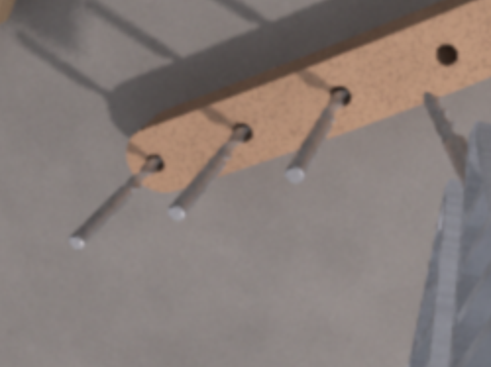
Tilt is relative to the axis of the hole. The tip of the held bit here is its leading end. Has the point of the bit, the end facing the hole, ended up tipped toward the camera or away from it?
Away from it

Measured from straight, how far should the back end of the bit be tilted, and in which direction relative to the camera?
10°, away from the camera

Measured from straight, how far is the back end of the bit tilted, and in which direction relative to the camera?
10°, toward the camera

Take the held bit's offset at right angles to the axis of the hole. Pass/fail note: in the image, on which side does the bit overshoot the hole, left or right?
Left

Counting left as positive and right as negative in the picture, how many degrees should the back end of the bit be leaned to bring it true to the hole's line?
10°

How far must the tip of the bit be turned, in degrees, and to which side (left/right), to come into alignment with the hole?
10 degrees, right
